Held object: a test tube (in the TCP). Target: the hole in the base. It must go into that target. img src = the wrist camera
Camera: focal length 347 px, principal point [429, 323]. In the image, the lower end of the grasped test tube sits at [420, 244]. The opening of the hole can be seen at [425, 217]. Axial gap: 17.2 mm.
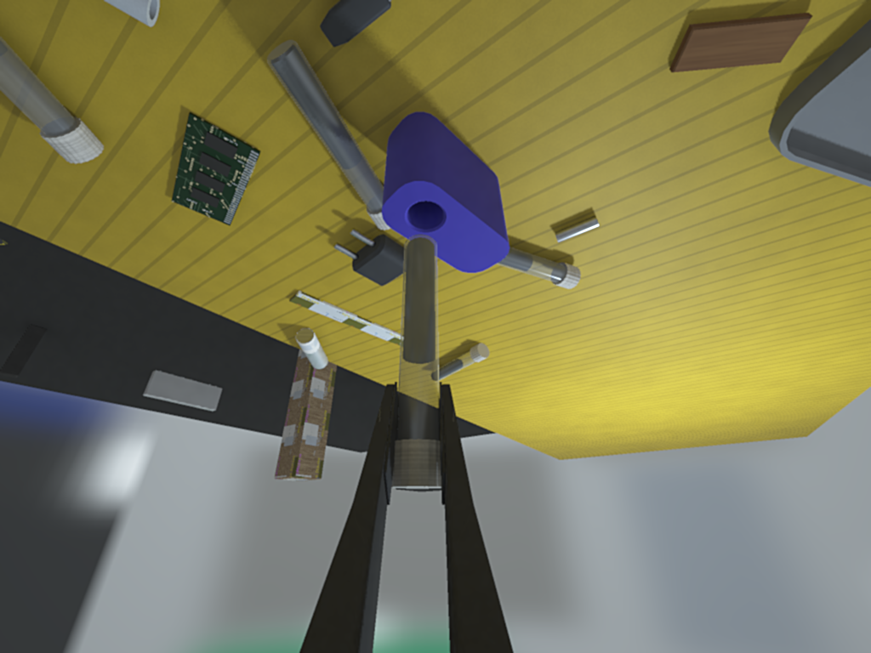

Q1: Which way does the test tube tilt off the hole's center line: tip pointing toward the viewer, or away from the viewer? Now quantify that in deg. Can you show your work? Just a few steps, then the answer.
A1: Tip at [420, 244]
50 mm back along its center line: [419, 351]
If it were straight, that would be at [420, 348]
The difference has a component of 3.0 px away from the viewer
At about 1.19 px/mm, that's 3.0 / 1.19 = 2.5 mm
Its tail end leans asin(2.5 / 50) = 3° that way, so its tip points toward the viewer
Answer: Toward, 3°

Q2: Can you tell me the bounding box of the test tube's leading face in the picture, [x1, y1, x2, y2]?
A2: [406, 234, 435, 253]

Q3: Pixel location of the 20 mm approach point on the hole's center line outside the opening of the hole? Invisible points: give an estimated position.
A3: [425, 250]

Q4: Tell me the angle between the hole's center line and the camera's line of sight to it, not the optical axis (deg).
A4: 43°

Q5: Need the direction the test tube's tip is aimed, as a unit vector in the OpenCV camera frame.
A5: [0.00, -0.89, 0.45]

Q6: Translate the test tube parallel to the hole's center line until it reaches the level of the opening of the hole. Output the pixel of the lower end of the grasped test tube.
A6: [421, 216]
